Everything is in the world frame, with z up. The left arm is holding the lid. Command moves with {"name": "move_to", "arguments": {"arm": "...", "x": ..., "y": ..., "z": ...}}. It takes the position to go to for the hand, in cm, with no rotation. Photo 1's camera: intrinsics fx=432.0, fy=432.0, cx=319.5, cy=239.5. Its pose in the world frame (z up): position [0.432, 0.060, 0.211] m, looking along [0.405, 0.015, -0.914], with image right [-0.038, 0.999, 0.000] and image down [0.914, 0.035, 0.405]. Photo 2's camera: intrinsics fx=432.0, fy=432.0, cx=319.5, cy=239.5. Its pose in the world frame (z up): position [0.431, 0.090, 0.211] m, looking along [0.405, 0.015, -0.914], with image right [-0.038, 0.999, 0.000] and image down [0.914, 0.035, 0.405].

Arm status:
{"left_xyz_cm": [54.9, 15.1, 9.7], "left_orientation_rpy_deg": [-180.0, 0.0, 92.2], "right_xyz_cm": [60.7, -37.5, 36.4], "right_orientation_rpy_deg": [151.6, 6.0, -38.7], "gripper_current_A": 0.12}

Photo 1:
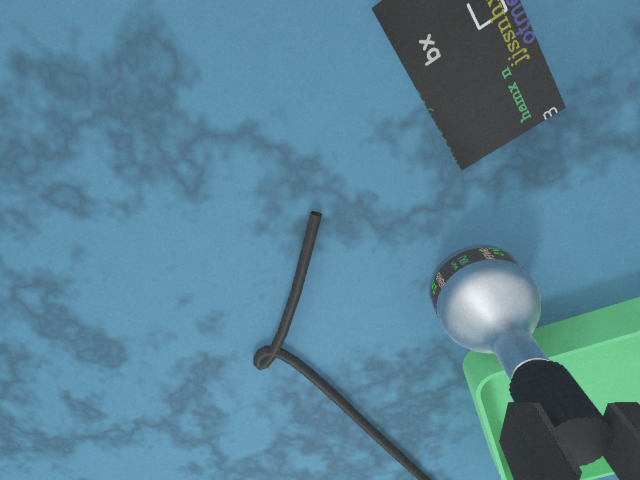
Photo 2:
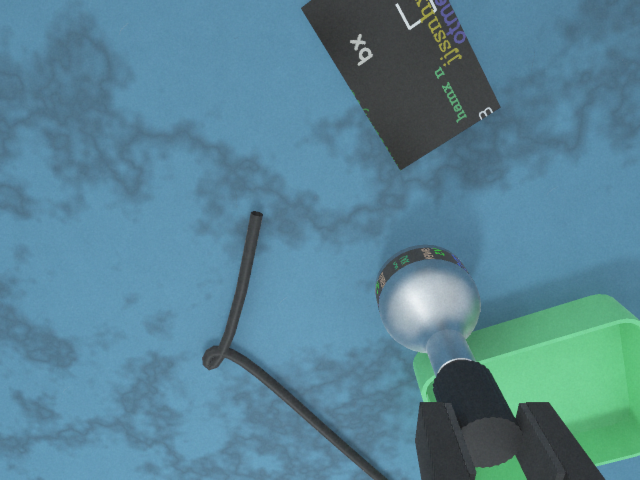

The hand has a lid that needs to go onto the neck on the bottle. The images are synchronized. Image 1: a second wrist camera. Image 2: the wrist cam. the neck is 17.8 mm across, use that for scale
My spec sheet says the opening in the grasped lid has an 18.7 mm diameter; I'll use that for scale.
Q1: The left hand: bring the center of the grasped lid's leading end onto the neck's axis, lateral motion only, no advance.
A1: {"name": "move_to", "arguments": {"arm": "left", "x": 54.9, "y": 15.1, "z": 9.7}}
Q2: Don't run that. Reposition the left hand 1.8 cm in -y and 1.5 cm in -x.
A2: {"name": "move_to", "arguments": {"arm": "left", "x": 53.4, "y": 13.3, "z": 9.7}}
